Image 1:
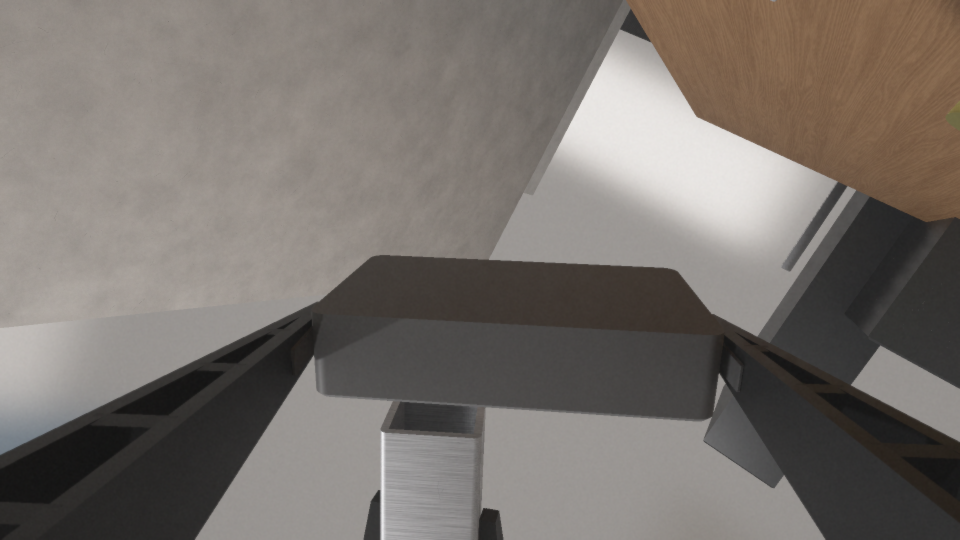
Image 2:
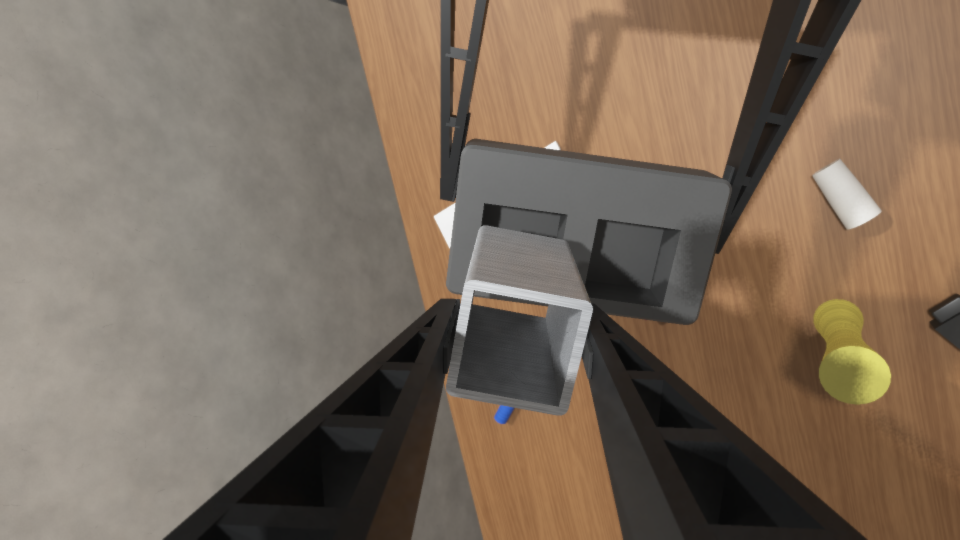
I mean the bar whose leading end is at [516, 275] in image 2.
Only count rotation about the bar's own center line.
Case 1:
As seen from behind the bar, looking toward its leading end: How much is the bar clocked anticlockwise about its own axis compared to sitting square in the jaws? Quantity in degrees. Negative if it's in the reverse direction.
-9
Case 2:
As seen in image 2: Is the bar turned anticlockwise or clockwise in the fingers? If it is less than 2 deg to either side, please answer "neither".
clockwise
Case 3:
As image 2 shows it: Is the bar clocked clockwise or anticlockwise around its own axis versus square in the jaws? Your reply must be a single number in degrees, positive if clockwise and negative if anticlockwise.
9
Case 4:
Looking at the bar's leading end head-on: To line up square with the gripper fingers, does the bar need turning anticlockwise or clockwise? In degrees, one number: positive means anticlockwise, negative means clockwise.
-9
